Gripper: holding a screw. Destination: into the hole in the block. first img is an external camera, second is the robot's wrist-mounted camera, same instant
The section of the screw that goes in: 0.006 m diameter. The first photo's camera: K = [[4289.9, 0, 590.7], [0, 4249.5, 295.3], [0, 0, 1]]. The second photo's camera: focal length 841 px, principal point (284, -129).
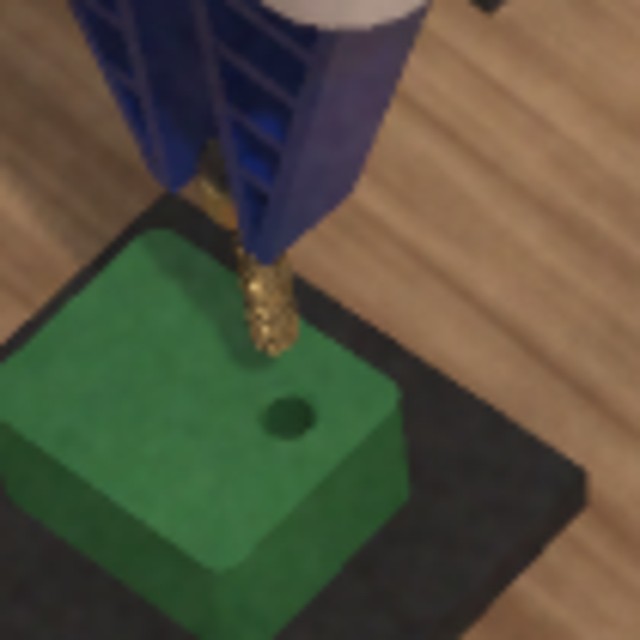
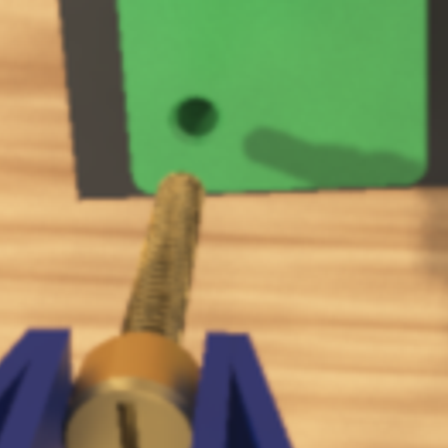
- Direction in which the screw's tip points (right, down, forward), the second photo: [0.00, -0.20, 0.98]
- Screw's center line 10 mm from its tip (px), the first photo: (267, 286)
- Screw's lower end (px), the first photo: (274, 333)
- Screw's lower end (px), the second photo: (181, 192)
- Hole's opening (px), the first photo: (288, 413)
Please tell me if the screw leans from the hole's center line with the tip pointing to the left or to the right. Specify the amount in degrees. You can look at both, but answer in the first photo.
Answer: 0 degrees
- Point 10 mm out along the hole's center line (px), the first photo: (281, 369)
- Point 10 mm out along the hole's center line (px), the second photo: (188, 158)
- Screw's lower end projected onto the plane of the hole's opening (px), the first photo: (288, 412)
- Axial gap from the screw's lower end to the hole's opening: 17.8 mm
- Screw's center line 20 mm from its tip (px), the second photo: (157, 309)
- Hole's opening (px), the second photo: (196, 120)
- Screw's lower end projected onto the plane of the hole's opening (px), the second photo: (196, 120)
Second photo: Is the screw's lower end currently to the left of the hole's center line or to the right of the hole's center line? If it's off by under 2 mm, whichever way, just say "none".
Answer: none
